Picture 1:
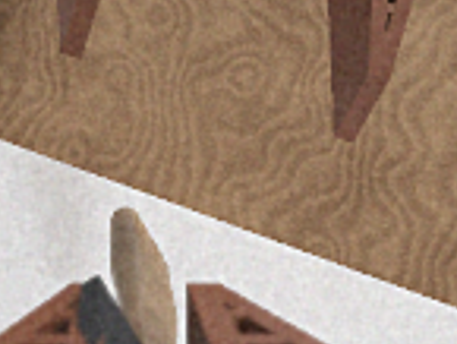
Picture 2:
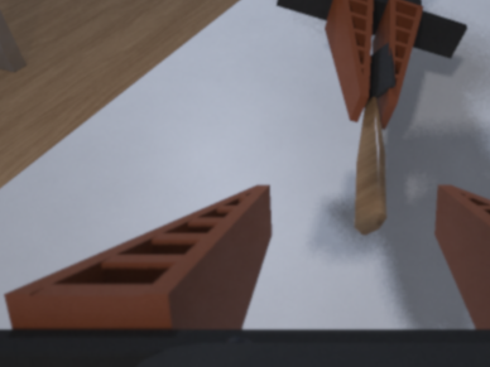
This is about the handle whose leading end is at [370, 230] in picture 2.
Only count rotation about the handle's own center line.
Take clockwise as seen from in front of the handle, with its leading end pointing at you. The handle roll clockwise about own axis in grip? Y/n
yes

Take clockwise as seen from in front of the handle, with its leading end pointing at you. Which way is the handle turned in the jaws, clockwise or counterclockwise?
clockwise

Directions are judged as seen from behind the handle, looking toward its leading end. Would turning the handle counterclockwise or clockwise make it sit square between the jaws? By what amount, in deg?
clockwise, 31 degrees
